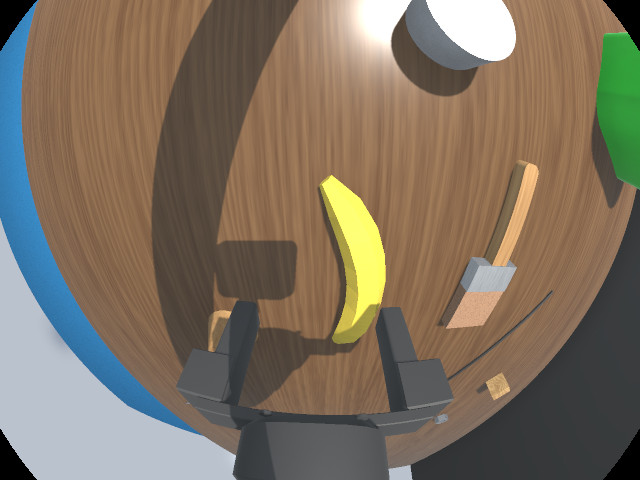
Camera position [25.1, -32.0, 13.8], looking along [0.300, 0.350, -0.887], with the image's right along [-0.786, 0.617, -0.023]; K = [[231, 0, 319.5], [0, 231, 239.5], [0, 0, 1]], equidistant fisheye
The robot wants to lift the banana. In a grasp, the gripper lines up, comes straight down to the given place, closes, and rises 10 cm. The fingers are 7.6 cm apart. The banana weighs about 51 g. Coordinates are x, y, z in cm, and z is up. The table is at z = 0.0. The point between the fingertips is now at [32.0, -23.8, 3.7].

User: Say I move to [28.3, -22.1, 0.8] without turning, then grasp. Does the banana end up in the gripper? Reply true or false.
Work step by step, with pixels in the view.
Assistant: Open fingertips: [320, 277] and [423, 278]
Their height above the table: 0.8 cm
Way in: clear.
The fingers overlap it by 1.5 cm from their tips.
Width at the pads: 2.8 cm
Once gripped, the pads press on it head-on.
Weight: about 51 g
Center of mass: [358, 283], 0.5 cm horizontally from the middle of where it's gripped
The pads can hold that.
Answer: true
